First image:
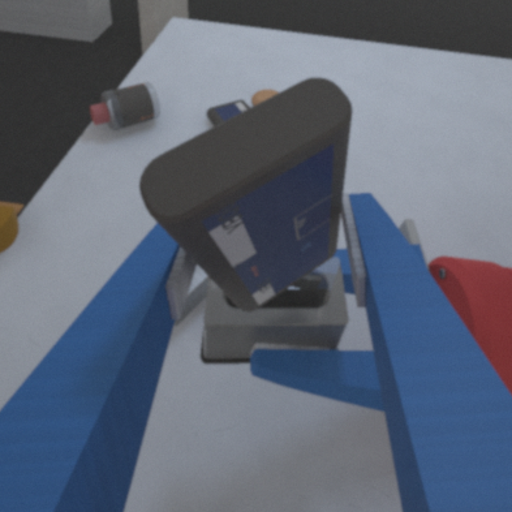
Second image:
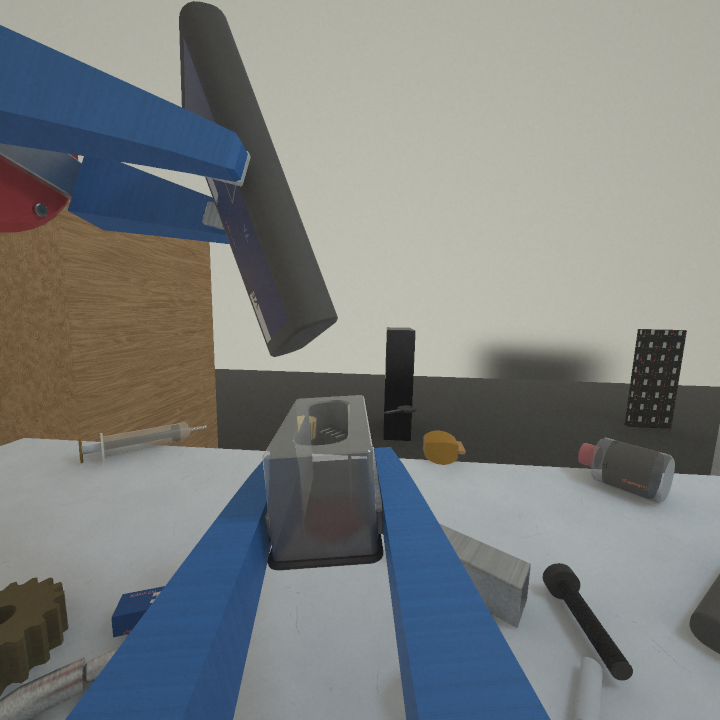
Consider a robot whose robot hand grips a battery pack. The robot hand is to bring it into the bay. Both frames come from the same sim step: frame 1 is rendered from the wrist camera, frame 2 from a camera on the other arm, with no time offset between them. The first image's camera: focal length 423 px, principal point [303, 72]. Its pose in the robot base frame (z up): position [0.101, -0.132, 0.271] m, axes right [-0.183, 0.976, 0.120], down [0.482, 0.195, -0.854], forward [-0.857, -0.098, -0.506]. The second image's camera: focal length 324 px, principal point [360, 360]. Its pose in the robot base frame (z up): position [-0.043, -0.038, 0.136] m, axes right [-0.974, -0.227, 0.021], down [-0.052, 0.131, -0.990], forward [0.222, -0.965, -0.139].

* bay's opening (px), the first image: [277, 288]
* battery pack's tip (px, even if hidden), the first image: [285, 266]
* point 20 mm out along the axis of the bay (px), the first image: [282, 262]
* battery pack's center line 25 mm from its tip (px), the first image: [280, 248]
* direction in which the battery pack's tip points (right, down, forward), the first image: [0.03, 0.60, 0.80]
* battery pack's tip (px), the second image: [301, 341]
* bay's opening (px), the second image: [325, 418]
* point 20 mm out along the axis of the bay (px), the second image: [321, 362]
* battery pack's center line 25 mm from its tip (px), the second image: [275, 272]
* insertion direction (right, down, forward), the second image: [0.05, 0.99, 0.15]
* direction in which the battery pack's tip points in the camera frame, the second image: [0.35, 0.94, -0.03]
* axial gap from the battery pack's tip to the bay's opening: 27.5 mm
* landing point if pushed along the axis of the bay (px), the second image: [307, 419]
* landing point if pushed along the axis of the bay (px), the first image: [278, 303]

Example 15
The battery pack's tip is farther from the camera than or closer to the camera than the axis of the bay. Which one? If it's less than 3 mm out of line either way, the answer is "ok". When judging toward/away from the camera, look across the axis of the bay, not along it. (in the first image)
closer

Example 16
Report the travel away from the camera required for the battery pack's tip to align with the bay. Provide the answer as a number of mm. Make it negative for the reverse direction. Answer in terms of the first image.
6.0

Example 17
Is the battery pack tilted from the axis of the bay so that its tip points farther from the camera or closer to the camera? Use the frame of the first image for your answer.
farther

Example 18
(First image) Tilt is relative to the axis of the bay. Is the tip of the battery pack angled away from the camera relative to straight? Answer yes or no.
yes

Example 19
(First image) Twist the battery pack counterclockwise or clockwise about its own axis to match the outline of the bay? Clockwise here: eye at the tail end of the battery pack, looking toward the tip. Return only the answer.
clockwise

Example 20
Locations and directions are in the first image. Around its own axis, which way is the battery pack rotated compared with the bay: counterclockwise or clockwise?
counterclockwise

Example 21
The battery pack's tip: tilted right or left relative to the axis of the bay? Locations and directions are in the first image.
right

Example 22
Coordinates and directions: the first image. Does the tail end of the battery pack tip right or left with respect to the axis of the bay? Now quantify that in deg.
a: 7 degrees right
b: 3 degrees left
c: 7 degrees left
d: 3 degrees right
c

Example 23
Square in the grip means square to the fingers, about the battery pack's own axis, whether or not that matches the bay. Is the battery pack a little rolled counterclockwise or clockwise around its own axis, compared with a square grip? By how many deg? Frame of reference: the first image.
29 degrees counterclockwise
